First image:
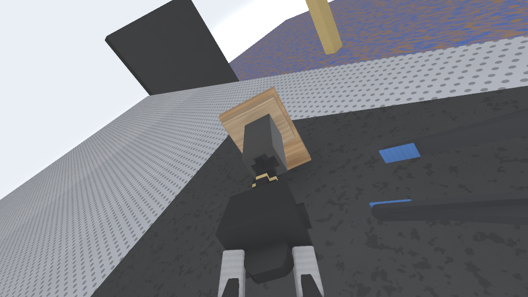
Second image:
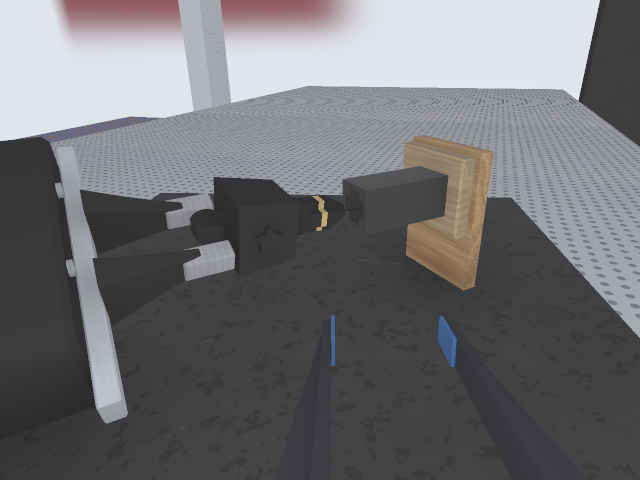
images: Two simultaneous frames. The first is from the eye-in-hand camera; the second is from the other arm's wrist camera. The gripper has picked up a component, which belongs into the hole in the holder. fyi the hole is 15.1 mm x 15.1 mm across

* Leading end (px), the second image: [341, 210]
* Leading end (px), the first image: [266, 173]
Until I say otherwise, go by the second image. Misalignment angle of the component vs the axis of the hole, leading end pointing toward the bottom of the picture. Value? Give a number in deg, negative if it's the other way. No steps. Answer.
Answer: +3
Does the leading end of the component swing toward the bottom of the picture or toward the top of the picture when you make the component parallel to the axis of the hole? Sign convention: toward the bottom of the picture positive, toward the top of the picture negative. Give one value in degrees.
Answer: -3
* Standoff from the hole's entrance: 6 mm
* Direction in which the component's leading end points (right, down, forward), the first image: [-0.01, -0.47, 0.88]
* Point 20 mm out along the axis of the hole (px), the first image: [266, 188]
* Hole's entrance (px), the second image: [353, 206]
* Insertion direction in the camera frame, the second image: [0.88, -0.21, 0.42]
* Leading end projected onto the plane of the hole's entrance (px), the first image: [265, 166]
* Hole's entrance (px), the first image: [265, 165]
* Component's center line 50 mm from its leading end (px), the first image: [268, 244]
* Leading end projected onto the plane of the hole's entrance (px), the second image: [353, 207]
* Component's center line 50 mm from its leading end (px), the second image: [229, 225]
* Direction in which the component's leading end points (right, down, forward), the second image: [0.87, -0.15, 0.47]
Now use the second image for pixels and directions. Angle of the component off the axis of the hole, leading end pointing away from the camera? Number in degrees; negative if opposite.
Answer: +3
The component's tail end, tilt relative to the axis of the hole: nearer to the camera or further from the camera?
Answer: Nearer
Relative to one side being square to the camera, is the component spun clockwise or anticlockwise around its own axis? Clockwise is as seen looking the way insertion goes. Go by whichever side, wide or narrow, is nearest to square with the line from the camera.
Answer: Clockwise
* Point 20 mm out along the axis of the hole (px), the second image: [313, 214]
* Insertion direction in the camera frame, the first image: [-0.03, -0.53, 0.85]
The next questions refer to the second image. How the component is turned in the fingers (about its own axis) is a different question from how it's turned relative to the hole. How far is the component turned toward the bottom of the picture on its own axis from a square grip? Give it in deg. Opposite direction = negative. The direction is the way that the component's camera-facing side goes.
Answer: -20
